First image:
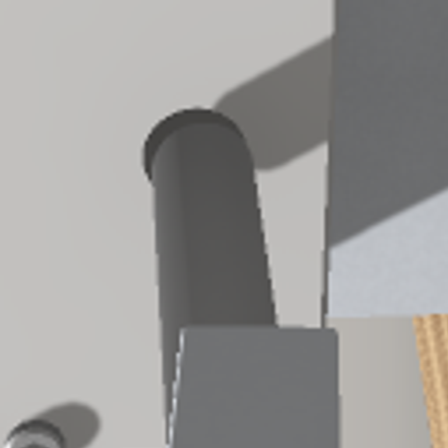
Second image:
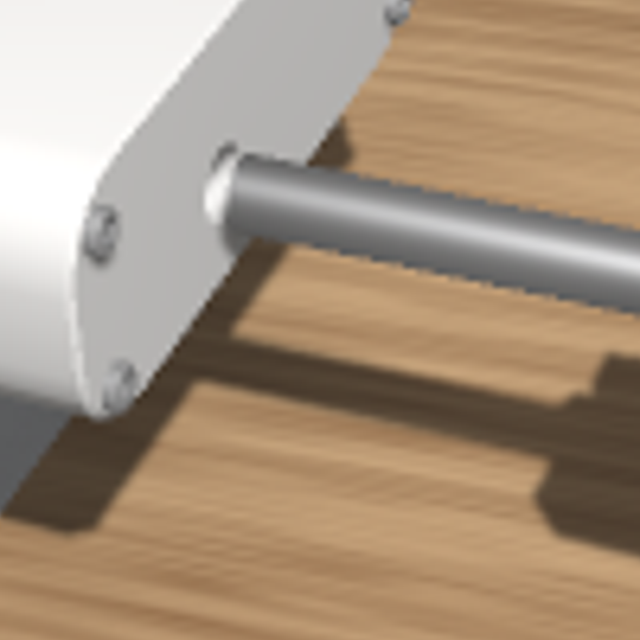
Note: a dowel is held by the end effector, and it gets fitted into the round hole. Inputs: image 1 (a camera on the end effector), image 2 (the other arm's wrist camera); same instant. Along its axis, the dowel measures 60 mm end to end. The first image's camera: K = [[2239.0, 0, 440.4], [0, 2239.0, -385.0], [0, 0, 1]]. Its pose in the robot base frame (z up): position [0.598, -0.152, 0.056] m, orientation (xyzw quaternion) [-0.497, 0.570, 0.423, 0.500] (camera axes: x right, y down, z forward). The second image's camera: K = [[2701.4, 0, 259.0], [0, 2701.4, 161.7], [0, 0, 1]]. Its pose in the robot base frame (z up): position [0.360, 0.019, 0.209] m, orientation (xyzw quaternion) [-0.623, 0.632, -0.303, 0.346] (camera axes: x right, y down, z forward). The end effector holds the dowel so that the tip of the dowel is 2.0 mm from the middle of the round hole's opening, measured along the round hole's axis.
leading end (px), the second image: [241, 192]
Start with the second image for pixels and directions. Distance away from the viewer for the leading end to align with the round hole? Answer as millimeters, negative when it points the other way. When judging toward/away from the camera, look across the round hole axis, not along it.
0
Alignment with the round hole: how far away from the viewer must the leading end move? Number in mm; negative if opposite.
0
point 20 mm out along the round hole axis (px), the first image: [203, 288]
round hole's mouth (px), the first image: [195, 155]
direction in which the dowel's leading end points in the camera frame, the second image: [-0.93, -0.18, 0.33]
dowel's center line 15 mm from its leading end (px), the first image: [212, 262]
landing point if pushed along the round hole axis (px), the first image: [201, 157]
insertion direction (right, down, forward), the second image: [-0.91, -0.19, 0.36]
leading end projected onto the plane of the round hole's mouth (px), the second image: [223, 188]
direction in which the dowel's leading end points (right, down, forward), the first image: [-0.15, -0.22, 0.96]
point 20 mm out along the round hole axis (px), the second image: [407, 222]
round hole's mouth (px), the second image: [223, 183]
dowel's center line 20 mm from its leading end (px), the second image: [428, 230]
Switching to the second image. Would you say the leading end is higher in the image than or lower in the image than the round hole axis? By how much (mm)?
1 mm lower
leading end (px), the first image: [202, 169]
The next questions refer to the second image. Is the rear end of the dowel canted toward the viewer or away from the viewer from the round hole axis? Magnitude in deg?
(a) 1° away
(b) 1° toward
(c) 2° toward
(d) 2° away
d
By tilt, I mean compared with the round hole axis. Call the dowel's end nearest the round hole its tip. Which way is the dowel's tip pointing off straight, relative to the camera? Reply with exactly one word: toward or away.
toward
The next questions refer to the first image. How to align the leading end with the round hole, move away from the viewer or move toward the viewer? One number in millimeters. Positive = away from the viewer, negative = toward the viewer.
0
